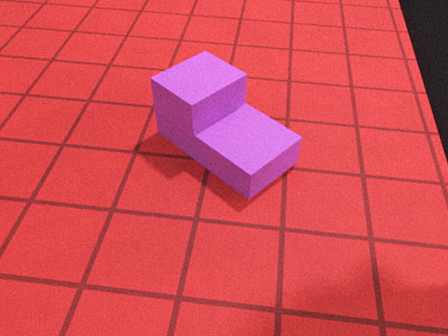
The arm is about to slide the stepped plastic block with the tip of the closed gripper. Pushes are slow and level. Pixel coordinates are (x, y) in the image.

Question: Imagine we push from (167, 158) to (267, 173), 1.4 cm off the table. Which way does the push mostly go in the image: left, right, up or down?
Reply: right

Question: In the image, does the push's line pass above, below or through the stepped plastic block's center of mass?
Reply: Below it

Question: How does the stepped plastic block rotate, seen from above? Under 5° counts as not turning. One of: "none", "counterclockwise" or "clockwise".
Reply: counterclockwise
